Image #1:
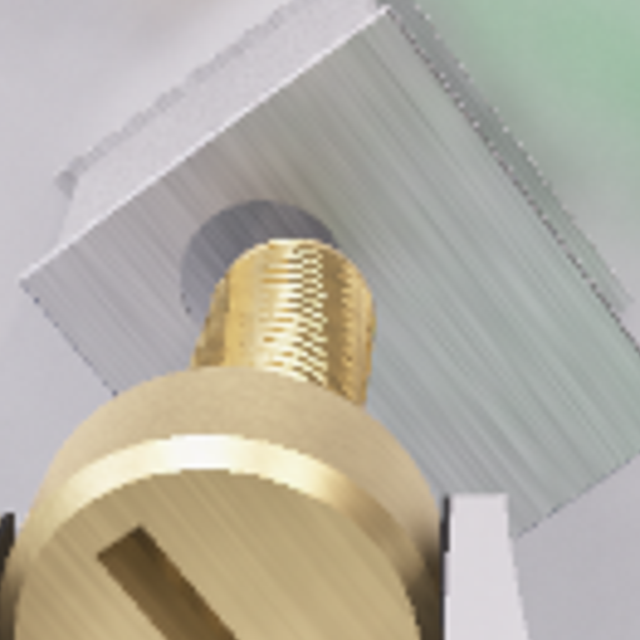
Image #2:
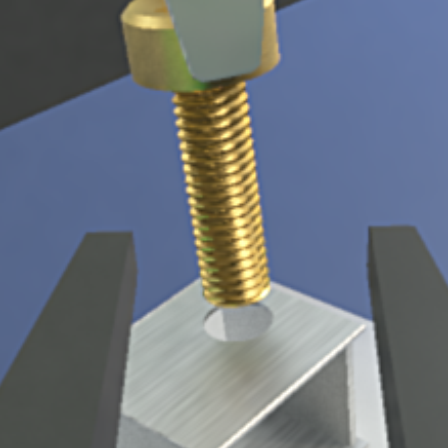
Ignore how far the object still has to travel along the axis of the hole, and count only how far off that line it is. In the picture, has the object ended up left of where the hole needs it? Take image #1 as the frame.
No
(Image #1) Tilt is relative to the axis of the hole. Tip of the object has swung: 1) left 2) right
2
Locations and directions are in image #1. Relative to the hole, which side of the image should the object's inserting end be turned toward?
Left
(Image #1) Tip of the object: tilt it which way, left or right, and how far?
5° to the left
